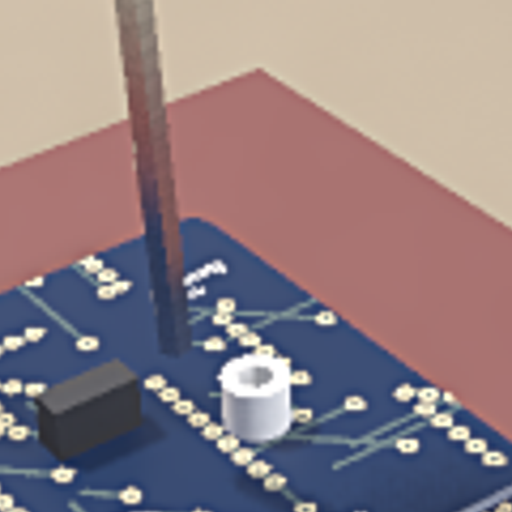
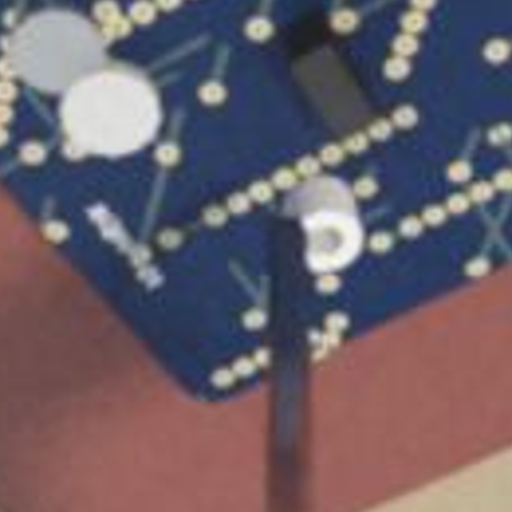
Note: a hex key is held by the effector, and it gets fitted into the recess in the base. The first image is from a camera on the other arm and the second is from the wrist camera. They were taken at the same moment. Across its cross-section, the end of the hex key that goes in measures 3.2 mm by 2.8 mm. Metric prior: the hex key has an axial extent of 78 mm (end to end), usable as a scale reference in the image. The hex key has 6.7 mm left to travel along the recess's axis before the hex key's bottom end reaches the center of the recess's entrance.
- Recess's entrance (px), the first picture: (255, 376)
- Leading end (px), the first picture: (175, 346)
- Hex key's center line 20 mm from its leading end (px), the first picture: (152, 156)
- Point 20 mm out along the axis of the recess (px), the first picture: (246, 179)
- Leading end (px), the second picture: (289, 230)
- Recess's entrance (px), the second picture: (325, 241)
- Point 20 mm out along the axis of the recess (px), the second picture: (357, 409)
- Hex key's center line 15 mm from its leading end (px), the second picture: (289, 355)
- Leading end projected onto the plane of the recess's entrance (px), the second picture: (280, 177)
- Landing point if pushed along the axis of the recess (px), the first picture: (180, 410)
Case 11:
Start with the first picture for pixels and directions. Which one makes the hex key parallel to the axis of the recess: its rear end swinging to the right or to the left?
Right
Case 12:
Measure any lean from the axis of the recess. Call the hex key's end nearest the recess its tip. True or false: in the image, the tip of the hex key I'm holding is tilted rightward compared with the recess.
True
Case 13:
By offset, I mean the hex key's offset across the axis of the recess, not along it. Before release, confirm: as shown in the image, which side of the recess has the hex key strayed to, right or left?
Left
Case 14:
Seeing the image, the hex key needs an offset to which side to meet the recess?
The right
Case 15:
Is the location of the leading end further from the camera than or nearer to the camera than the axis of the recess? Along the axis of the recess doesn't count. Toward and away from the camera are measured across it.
Nearer
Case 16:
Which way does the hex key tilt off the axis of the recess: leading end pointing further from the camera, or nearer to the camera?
Further
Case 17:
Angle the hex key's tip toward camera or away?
toward
